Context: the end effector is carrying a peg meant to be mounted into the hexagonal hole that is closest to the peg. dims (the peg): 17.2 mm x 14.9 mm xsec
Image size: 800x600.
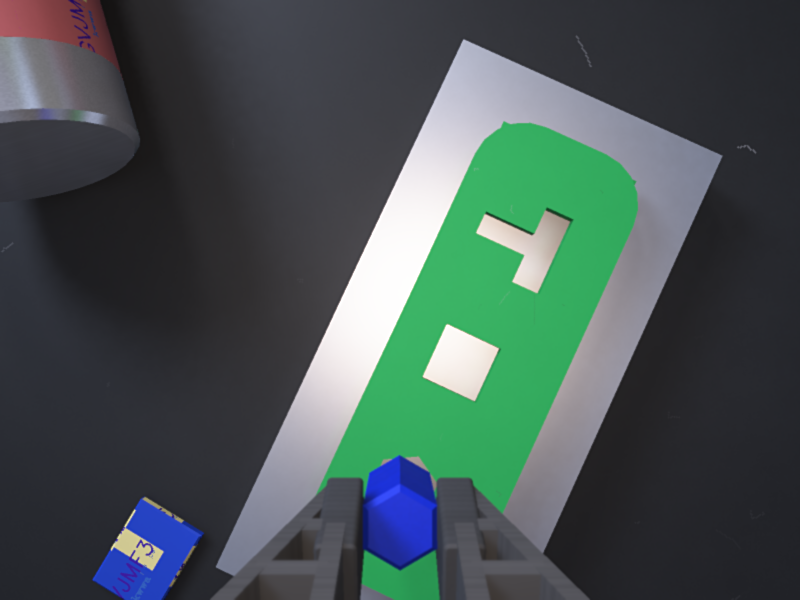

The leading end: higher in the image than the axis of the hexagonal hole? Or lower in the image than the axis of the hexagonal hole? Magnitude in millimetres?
5 mm higher
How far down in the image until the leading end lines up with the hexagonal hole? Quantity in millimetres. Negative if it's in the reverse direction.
5
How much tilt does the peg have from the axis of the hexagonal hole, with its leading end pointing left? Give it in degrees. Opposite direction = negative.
1
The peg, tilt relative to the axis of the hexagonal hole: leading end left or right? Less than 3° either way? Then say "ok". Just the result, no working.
ok
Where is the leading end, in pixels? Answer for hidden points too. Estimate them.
[399, 489]
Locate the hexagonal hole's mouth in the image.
[403, 488]
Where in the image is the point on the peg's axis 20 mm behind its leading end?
[399, 511]
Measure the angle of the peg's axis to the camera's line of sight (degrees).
14
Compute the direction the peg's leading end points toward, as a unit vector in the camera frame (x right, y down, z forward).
[0.00, 0.04, 1.00]
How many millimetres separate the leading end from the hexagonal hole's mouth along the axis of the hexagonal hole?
Unclear from nearly end-on: about 6 to 26 mm. A look from the side would settle it.
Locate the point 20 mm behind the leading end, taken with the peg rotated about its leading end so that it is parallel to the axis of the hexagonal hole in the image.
[398, 511]
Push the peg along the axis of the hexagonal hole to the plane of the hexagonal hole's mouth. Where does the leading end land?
[400, 472]
